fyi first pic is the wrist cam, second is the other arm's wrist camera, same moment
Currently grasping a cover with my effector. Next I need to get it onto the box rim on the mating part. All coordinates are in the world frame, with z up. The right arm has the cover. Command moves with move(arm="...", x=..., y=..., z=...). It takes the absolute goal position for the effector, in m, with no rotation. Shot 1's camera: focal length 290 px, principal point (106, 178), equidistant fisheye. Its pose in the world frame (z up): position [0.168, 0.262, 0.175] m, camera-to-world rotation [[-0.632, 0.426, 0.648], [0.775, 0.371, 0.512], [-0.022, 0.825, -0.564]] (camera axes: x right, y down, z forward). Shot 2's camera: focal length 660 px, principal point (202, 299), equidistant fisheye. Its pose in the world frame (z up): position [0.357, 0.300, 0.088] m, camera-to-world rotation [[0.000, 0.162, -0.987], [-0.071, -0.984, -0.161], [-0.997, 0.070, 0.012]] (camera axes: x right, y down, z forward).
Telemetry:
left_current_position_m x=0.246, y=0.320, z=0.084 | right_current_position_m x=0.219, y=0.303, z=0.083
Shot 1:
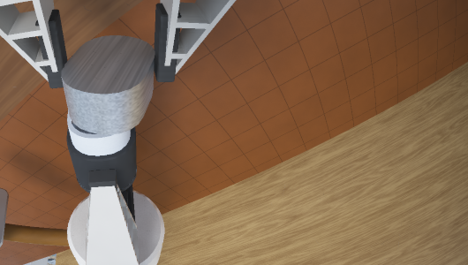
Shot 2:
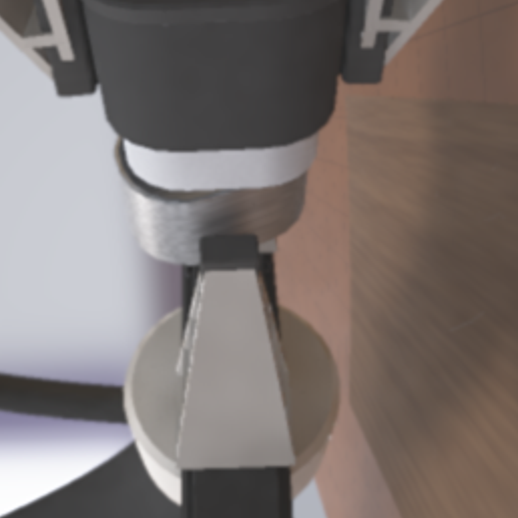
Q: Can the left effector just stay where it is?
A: move(arm="left", x=0.246, y=0.320, z=0.084)
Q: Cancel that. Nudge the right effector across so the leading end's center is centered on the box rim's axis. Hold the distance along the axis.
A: move(arm="right", x=0.223, y=0.299, z=0.081)
